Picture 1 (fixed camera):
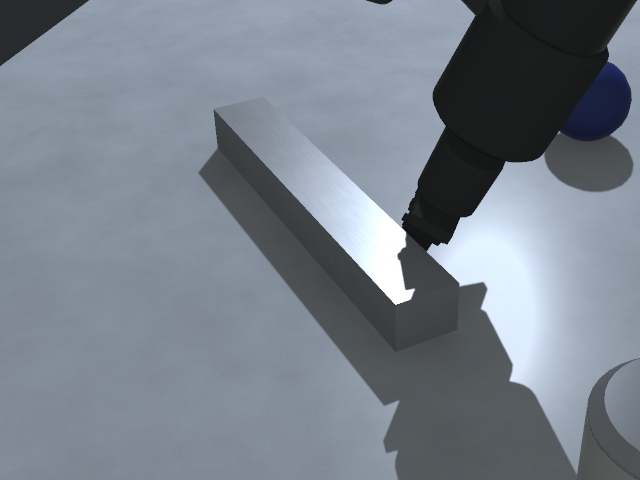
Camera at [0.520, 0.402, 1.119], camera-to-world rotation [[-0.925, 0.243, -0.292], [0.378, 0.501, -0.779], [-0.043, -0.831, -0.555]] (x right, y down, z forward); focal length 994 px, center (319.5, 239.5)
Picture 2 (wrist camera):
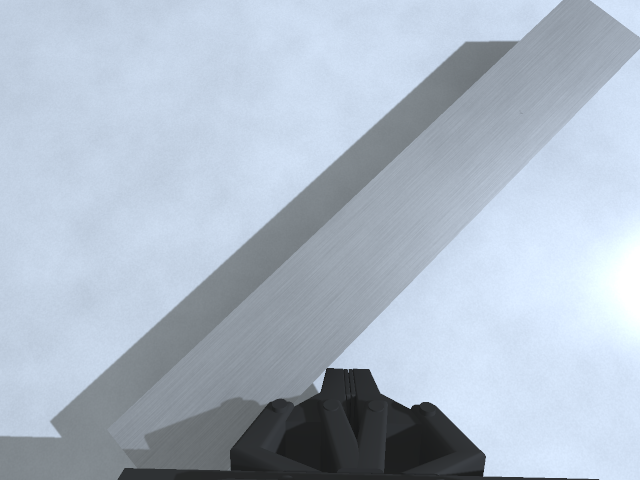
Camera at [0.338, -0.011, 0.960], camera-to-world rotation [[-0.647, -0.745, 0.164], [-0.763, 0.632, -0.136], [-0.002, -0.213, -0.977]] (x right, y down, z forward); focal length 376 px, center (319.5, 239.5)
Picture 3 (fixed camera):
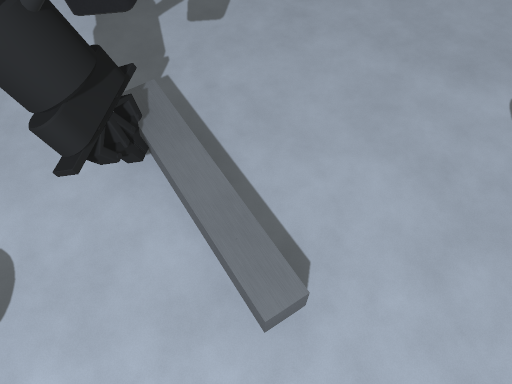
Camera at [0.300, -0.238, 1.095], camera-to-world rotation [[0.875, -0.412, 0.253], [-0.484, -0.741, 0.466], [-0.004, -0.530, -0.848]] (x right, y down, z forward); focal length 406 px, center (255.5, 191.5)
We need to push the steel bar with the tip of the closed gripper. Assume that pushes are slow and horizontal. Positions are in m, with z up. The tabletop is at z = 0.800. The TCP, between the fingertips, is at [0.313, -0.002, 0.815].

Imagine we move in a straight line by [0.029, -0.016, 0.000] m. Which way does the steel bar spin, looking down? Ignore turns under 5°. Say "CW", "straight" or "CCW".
CW

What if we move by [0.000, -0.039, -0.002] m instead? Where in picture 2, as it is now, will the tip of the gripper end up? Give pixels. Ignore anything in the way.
[423, 320]
